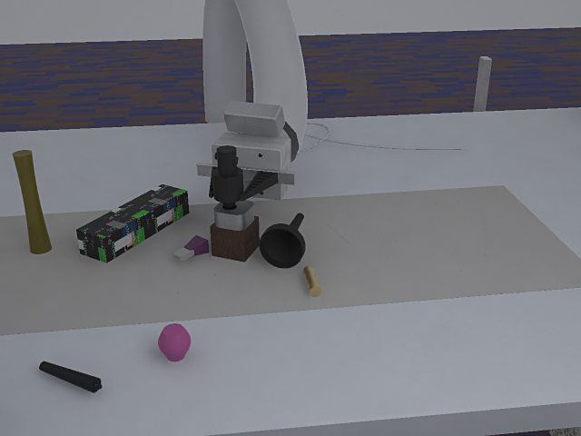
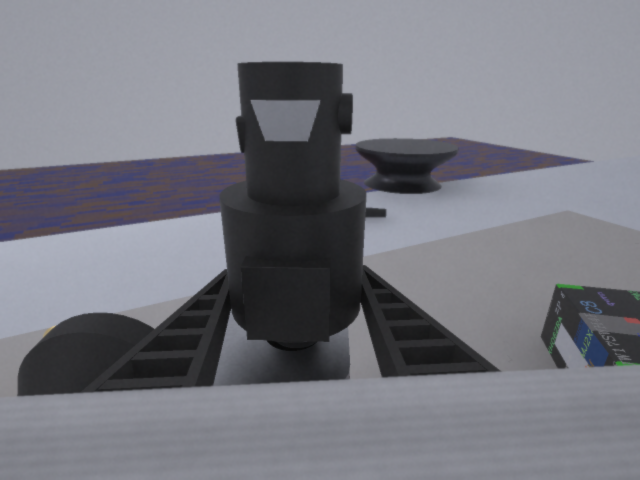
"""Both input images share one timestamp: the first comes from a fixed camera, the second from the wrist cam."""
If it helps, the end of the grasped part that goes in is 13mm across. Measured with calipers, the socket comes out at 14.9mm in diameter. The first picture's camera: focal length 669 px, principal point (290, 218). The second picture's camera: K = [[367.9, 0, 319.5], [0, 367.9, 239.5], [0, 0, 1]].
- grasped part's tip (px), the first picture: (229, 204)
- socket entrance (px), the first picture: (229, 206)
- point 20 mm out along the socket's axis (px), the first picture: (228, 189)
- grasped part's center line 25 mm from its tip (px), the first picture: (228, 182)
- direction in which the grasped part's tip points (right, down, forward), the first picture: [0.01, 0.89, 0.45]
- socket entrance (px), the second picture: (293, 332)
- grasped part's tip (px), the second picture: (297, 331)
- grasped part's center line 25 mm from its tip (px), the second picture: (295, 241)
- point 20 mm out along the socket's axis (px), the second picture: (291, 263)
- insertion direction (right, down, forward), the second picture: [0.00, 0.92, 0.39]
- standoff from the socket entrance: 1.6 mm
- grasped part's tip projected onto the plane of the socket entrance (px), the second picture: (297, 337)
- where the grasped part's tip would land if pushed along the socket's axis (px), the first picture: (229, 205)

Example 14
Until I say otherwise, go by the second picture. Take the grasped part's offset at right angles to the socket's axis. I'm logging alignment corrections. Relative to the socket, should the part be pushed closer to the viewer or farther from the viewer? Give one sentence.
It should be pushed farther from the viewer.

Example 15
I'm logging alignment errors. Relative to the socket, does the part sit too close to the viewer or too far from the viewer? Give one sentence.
It sits too close to the viewer.
